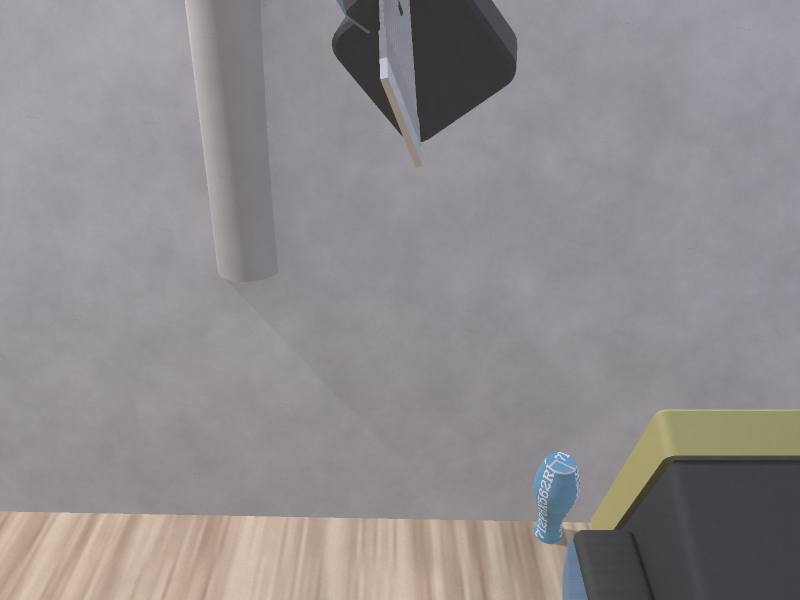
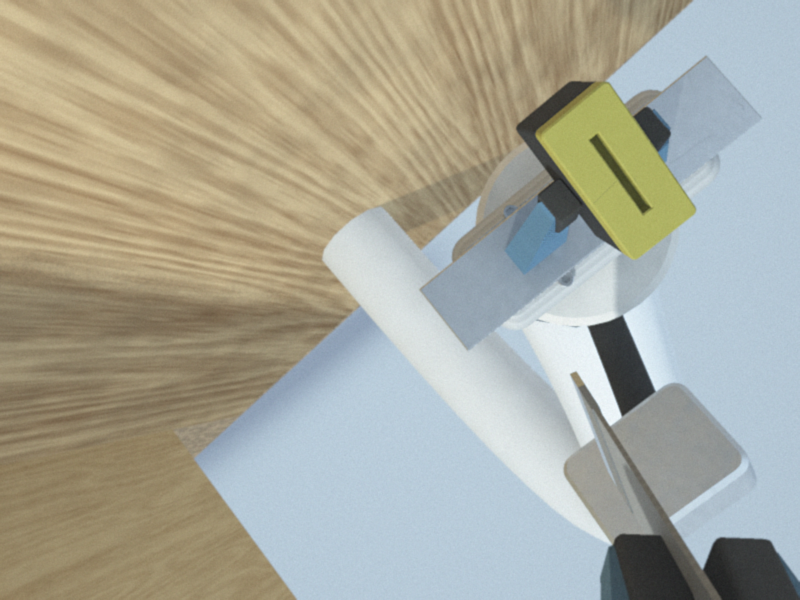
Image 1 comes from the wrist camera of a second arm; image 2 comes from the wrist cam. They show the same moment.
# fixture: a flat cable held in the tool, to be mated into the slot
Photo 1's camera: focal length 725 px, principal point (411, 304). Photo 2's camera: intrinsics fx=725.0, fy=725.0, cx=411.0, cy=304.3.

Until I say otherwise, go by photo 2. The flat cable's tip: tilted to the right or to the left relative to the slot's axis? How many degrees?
0°
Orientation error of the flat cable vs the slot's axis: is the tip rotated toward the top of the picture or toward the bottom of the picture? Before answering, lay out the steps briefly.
Tip at (592, 422)
30 mm back along its center line: (681, 569)
If it were straight, that would be at (684, 552)
The difference has a component of 17.8 px toward the bottom of the picture
At about 8.19 px/mm, that's 17.8 / 8.19 = 2.2 mm
Its rear end leans asin(2.2 / 30) = 4° that way, so its tip points toward the top of the picture
=> Up
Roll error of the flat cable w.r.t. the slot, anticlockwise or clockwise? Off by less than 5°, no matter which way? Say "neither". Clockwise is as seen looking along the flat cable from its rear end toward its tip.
Clockwise
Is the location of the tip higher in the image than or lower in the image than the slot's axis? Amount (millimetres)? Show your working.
Tip at (592, 422), slot at (621, 174)
Gap along the axis ≈ 47.7 mm
Pushed straight in, it lands at (519, 318)
Its miss has a component of 142.9 px toward the bottom of the picture
Scale that way ≈ 4.87 px/mm
Offset = 142.9 / 4.87 = 29.3 mm
=> Lower, 29.3 mm
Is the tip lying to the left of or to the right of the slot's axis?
Left
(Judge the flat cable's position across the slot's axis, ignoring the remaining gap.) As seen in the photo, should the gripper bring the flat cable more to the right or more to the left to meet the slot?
It should bring it more to the right.
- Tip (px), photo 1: (402, 125)
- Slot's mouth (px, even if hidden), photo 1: (686, 472)
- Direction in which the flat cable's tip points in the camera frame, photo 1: [0.05, 0.85, -0.53]
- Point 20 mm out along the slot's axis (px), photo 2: (663, 188)
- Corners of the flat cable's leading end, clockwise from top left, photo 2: (569, 373), (576, 370), (614, 468), (607, 471)
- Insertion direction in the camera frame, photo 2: [-0.08, -0.30, 0.95]
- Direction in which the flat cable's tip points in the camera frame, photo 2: [-0.08, -0.36, 0.93]
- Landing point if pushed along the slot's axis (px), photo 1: (399, 433)
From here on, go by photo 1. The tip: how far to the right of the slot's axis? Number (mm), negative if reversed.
-30.5
